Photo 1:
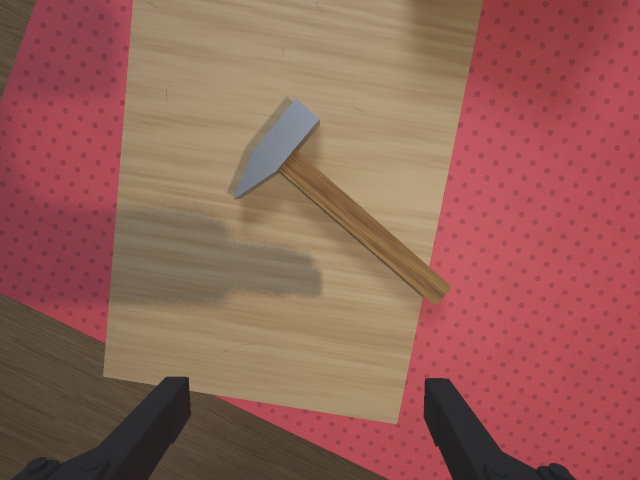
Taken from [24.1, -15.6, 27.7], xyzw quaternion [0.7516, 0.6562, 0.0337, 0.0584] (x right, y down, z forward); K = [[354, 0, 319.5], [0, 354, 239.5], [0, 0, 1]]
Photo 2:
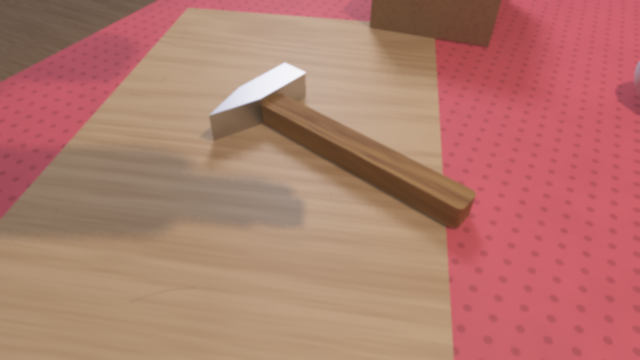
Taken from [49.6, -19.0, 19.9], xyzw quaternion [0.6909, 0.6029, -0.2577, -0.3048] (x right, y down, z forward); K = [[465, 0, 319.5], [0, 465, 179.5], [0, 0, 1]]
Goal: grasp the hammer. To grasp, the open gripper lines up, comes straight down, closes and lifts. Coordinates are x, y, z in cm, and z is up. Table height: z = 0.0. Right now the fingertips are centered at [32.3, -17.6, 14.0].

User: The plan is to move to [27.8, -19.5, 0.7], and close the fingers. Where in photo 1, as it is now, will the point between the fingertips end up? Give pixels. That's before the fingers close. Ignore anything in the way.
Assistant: [284, 247]

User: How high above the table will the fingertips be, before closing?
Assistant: 0.7 cm

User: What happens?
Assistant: A finger hits the hammer on the way in.

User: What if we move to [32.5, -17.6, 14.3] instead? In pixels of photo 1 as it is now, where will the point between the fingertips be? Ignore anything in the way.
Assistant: [306, 405]

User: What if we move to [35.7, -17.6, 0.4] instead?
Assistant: [322, 339]

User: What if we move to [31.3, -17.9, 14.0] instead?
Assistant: [296, 376]

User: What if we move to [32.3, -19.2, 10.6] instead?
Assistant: [280, 362]

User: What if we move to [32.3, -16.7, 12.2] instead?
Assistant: [328, 372]

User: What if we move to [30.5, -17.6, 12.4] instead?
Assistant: [302, 340]

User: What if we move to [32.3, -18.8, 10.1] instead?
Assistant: [288, 356]
